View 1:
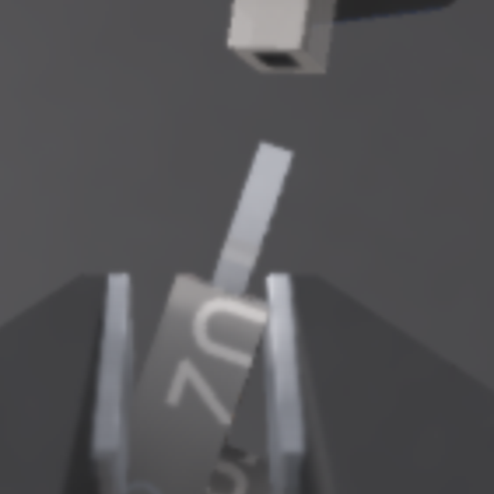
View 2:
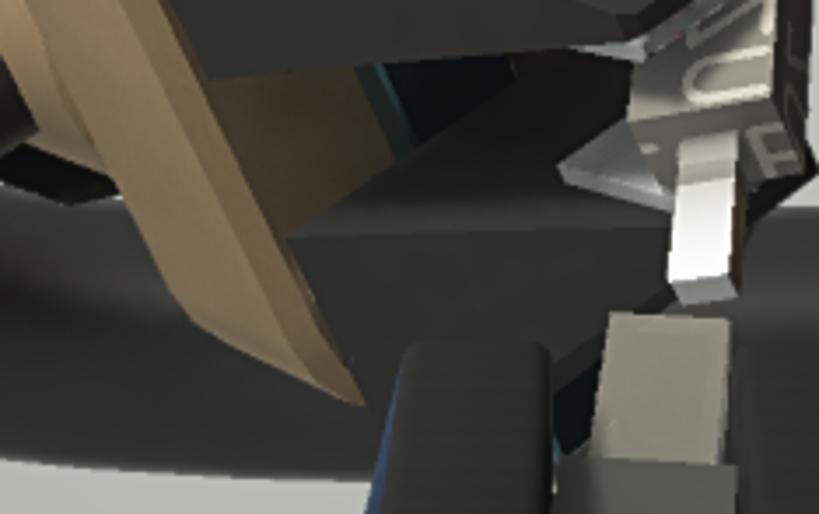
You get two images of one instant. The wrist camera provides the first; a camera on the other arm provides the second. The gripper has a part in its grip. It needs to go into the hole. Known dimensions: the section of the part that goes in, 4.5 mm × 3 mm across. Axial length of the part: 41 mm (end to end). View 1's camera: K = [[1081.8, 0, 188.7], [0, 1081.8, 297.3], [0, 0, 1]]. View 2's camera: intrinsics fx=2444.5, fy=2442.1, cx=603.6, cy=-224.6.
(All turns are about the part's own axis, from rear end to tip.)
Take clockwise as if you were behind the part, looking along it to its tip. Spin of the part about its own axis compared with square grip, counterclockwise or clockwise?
counterclockwise
